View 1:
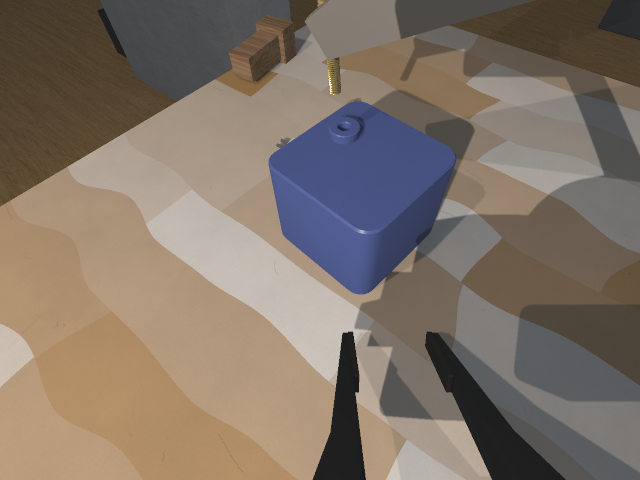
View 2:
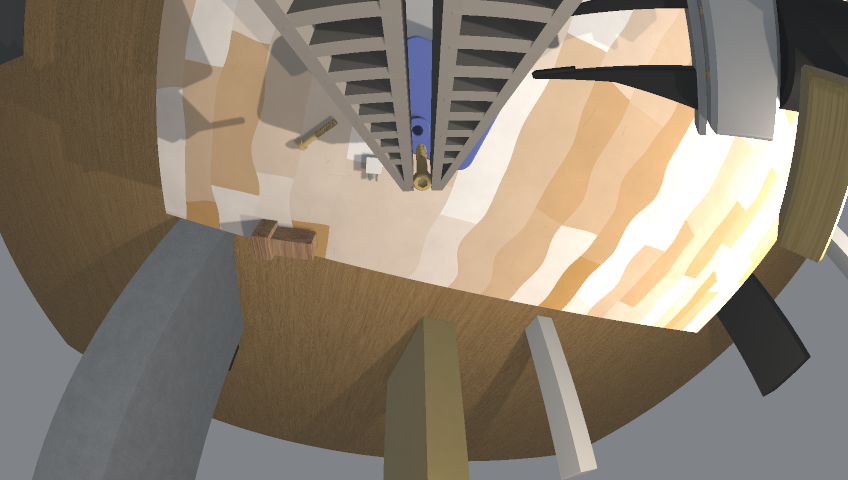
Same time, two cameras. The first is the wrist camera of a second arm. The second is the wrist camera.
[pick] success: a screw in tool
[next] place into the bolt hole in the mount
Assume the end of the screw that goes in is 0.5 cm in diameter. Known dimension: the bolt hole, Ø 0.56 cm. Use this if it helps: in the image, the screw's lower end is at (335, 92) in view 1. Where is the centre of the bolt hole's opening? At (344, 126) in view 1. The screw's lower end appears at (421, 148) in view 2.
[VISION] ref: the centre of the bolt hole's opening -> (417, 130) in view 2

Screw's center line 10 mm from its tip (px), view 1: (333, 68)
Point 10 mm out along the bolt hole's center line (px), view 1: (344, 106)
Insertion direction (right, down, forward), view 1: [0.03, 0.56, 0.83]
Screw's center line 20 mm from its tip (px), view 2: (421, 166)
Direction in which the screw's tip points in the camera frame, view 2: [-0.02, -0.66, 0.75]
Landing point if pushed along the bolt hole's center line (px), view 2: (420, 137)
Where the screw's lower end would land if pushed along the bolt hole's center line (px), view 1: (335, 127)
